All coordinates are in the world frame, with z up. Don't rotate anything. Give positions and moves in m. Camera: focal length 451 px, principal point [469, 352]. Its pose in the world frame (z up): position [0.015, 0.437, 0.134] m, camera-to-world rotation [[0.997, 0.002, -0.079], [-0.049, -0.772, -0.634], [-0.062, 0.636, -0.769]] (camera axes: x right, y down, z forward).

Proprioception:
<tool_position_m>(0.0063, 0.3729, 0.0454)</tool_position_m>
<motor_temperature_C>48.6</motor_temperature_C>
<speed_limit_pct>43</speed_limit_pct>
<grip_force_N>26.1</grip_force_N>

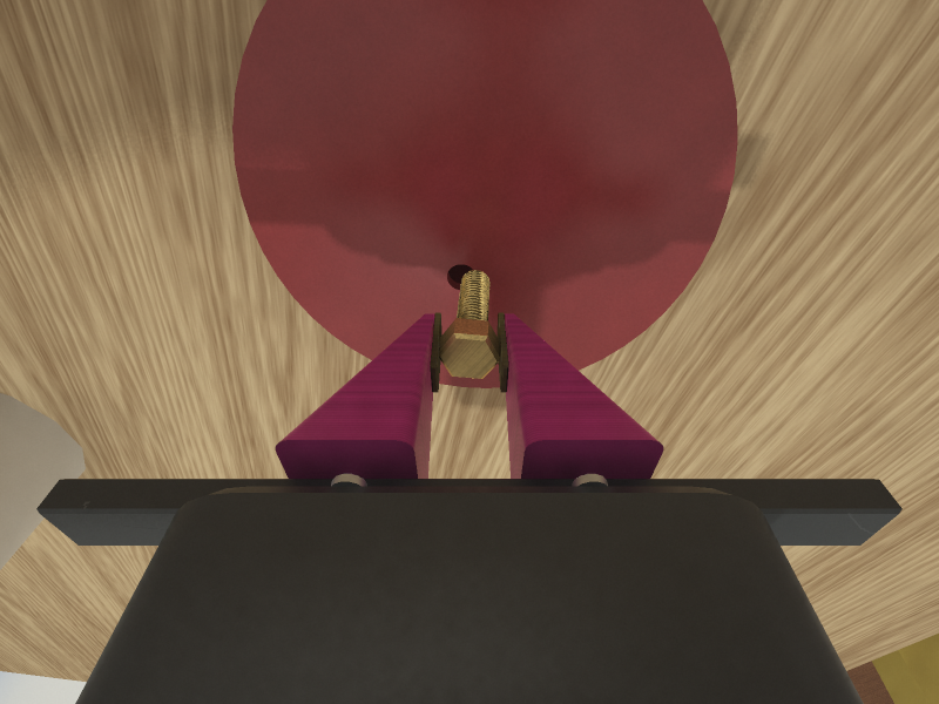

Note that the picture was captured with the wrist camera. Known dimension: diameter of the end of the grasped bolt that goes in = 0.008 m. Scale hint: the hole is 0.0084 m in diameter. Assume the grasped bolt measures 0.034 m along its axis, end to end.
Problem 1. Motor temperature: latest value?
48.6 C
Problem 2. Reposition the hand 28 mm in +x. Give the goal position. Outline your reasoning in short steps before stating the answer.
Now at (0.0063, 0.3729, 0.0454)
Move by (0.0280, 0.0000, 0.0000)
x: 0.0063 + 0.0280 = 0.0343
y: 0.3729 + 0.0000 = 0.3729
z: 0.0454 + 0.0000 = 0.0454
Answer: (0.0343, 0.3729, 0.0454)
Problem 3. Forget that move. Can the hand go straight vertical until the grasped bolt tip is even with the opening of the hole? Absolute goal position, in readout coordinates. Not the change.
(0.0063, 0.3729, 0.0435)
